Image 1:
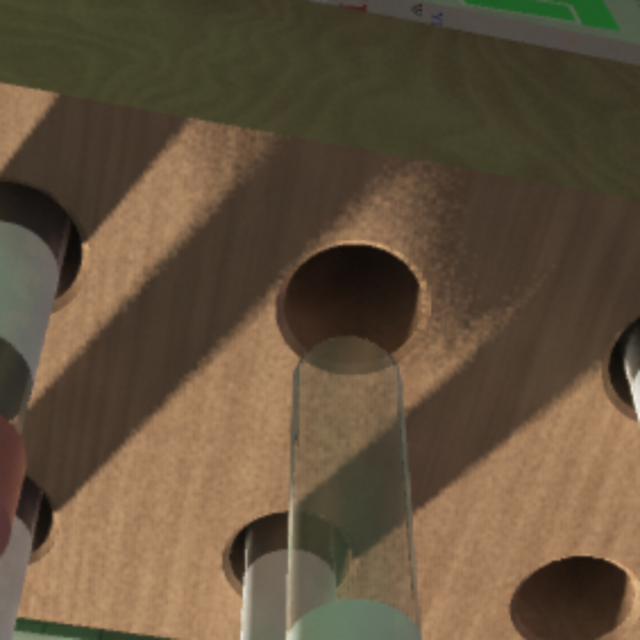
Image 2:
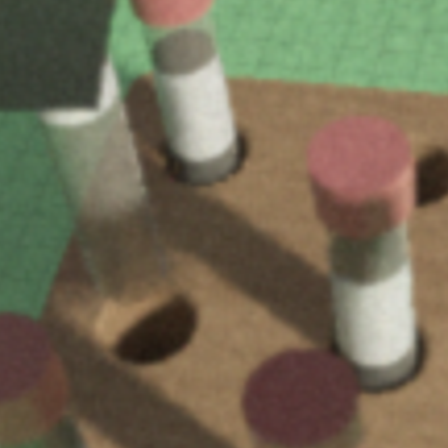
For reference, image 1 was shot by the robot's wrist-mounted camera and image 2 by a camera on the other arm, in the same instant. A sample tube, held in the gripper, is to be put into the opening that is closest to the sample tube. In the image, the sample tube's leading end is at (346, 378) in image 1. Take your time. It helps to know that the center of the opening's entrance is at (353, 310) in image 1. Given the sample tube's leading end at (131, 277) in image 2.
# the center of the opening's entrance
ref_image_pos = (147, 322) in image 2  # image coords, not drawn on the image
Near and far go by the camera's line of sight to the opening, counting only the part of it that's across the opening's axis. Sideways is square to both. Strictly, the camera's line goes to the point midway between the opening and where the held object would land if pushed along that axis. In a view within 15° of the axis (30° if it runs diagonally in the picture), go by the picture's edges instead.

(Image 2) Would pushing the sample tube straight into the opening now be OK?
Yes. It's lined up and straight, so guide it straight in.
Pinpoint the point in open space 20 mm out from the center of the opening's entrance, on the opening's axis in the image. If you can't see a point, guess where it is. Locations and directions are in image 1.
(358, 426)
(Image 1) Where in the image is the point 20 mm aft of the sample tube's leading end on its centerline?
(350, 512)
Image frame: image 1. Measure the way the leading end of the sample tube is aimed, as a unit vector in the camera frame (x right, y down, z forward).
[0.00, -0.66, 0.75]
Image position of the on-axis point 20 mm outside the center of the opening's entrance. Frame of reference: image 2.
(120, 237)
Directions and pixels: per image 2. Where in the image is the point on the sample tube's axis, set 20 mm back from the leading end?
(102, 184)
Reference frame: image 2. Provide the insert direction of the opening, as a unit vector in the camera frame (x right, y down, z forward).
[0.05, 0.60, 0.79]
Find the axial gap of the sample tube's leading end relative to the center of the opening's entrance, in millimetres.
12
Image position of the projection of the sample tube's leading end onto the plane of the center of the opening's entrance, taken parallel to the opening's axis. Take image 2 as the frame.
(147, 327)
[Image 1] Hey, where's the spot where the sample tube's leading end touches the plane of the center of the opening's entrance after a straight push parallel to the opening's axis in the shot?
(344, 310)
